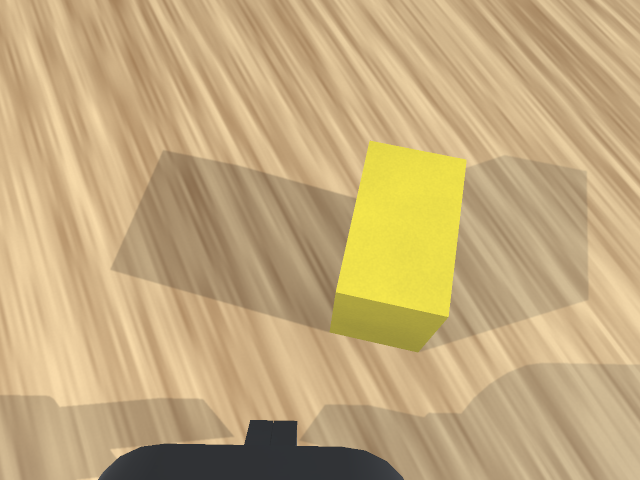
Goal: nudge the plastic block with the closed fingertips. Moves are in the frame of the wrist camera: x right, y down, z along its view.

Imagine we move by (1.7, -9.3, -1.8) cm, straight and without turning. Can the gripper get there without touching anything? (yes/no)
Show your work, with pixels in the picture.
Path of the gripper's tip: (273, 436) to (333, 105)
Height above the table: 1.4 cm to 7.1 cm
Nothing is in the way.
Answer: yes
